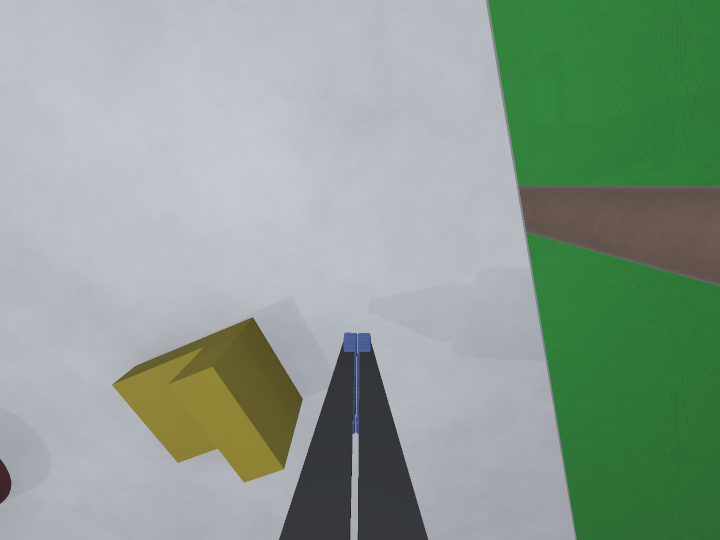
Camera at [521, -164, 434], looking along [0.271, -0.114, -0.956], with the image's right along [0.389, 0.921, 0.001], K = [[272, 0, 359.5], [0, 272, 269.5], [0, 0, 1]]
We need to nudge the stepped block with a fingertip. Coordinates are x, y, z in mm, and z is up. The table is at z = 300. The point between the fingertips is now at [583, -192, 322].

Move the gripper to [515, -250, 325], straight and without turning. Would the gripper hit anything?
No.

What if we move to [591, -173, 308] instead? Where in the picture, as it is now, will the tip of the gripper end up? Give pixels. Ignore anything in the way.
[396, 324]
